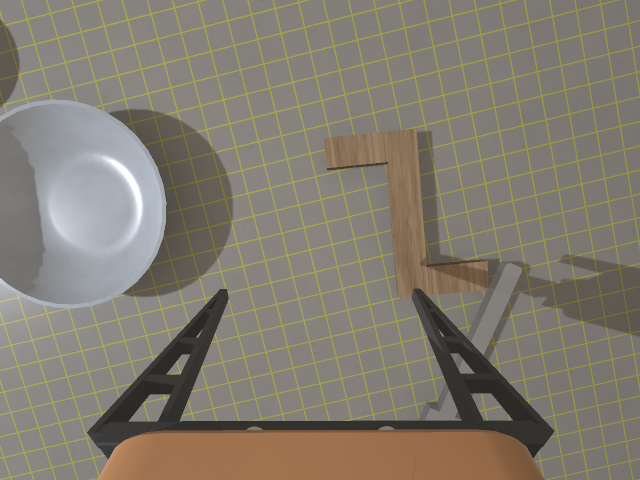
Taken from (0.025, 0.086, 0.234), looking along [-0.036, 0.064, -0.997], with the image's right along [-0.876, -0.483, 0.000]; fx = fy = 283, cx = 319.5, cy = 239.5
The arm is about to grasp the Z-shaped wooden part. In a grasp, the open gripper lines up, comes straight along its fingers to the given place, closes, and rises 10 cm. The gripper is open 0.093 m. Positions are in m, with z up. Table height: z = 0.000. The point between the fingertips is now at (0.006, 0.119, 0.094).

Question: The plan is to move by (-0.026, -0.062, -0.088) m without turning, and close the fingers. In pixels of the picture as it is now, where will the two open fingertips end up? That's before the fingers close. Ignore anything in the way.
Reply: (327, 214) and (443, 213)

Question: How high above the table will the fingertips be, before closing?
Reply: 0.006 m

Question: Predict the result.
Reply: It's held firmly, and lifts cleanly.
